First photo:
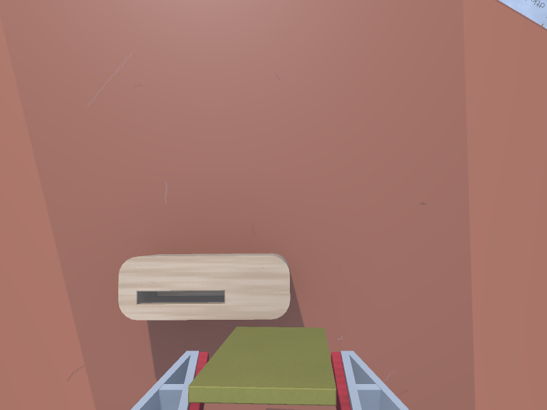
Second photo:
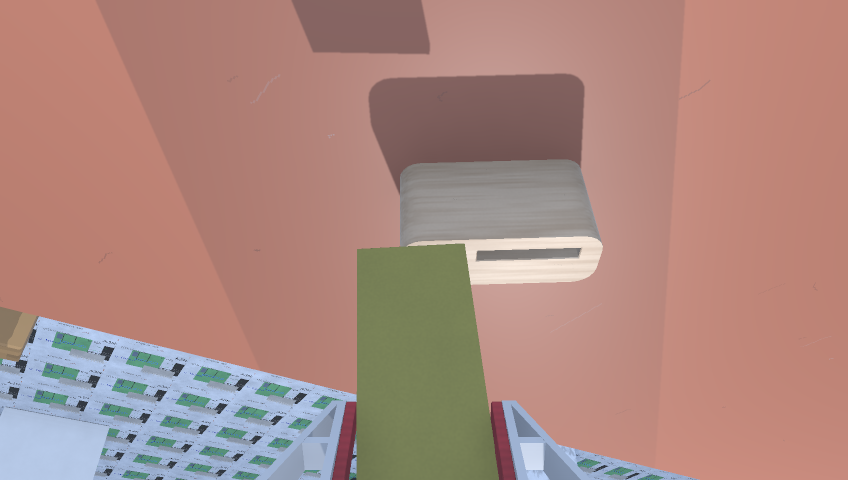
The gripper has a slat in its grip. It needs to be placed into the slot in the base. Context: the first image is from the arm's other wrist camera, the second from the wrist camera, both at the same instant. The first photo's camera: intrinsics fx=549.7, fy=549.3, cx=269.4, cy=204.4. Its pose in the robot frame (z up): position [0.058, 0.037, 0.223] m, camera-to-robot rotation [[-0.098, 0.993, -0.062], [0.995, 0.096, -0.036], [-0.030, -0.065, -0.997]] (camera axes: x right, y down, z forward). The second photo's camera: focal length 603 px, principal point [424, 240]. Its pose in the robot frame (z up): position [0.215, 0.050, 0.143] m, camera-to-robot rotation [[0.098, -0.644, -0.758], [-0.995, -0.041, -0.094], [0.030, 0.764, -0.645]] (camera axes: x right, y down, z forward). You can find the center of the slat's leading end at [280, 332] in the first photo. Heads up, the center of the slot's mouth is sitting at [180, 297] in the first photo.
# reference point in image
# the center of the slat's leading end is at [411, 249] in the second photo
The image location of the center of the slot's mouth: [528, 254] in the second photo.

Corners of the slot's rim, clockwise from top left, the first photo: [136, 291], [224, 291], [224, 303], [136, 304]
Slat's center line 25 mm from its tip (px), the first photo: [276, 346]
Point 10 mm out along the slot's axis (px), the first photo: [174, 300]
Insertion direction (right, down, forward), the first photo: [0.03, 0.07, 1.00]
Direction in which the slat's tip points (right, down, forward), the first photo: [0.07, 0.06, 1.00]
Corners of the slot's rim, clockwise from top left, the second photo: [477, 251], [581, 248], [578, 257], [476, 260]
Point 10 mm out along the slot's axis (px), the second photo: [533, 282]
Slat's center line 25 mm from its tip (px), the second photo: [416, 327]
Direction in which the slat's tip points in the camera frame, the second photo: [-0.07, -0.76, 0.65]
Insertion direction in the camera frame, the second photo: [-0.03, -0.76, 0.64]
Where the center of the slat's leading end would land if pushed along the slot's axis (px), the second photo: [410, 233]
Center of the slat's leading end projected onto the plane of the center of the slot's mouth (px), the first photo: [280, 329]
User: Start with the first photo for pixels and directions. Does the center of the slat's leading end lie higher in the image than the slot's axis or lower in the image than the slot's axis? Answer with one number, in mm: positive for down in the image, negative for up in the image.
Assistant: 10.6
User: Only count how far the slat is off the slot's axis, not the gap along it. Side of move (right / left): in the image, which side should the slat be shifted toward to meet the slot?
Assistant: Left
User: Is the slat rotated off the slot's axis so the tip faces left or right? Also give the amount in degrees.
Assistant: 2.3° right
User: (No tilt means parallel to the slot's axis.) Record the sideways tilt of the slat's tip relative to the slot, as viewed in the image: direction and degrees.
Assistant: Right, 2.3°
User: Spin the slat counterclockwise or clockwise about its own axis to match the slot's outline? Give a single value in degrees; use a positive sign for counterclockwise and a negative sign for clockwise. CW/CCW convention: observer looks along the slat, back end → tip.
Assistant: 0.5
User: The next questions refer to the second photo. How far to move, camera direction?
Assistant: 14.8 mm away from the camera.
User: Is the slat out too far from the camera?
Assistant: No
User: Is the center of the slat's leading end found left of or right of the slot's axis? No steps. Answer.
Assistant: Left
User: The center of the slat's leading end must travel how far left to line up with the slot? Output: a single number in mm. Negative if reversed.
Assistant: -32.9
